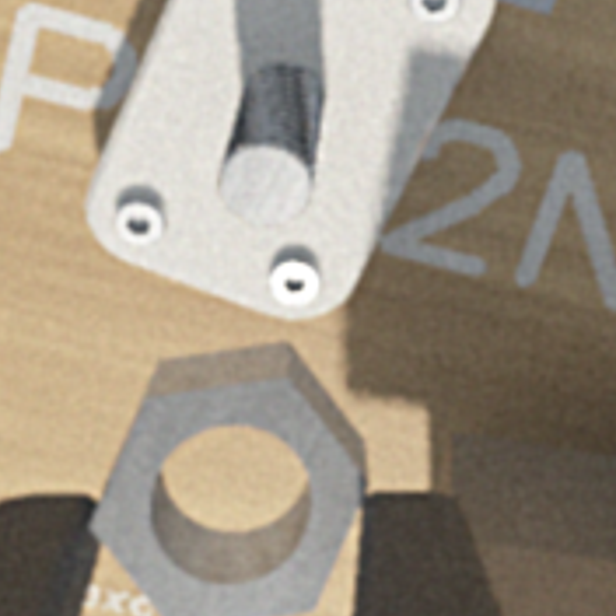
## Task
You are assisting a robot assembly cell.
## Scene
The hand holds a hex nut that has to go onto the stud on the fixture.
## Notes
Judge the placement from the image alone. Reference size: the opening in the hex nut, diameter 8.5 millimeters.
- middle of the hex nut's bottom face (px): [237, 457]
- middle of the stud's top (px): [264, 187]
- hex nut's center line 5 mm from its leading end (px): [233, 492]
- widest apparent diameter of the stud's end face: 95 px
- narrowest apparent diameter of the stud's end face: 82 px
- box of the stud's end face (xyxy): [217, 145, 312, 228]
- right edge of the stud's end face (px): [311, 196]
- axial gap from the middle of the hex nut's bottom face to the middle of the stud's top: 37 mm
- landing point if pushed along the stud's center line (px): [298, 143]
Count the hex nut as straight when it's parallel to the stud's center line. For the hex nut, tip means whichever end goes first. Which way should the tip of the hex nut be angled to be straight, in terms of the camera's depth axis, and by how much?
Toward the camera, 20°
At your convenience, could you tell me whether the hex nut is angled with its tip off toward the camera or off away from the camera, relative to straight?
Away
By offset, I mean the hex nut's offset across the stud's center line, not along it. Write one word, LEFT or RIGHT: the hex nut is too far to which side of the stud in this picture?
RIGHT
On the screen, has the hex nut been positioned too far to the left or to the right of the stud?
It has been positioned too far to the right.
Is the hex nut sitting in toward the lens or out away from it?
in
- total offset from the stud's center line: 5 mm
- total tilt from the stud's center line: 20°
